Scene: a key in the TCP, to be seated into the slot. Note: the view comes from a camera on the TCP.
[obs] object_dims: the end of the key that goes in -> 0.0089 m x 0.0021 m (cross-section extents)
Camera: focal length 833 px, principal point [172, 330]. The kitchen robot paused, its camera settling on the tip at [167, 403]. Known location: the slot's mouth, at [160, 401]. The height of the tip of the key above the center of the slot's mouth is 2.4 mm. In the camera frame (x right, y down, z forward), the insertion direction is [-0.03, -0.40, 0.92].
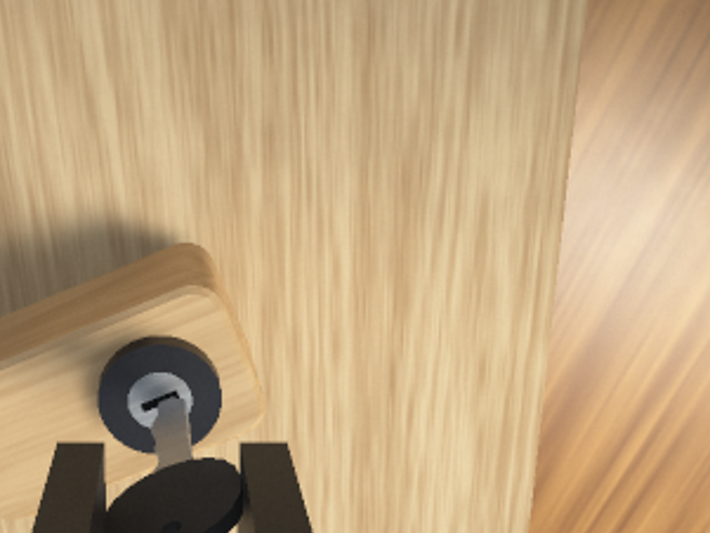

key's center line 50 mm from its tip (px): [173, 524]
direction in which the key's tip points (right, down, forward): [-0.03, -0.33, 0.94]
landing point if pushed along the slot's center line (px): [166, 398]
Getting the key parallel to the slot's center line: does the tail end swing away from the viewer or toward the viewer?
away
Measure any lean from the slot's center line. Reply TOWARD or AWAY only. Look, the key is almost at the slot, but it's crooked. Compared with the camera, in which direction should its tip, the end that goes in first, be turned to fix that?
TOWARD
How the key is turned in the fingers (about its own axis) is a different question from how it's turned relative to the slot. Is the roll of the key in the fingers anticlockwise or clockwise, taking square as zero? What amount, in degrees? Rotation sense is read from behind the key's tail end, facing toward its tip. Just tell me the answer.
anticlockwise, 22.0°
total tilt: 3.8°
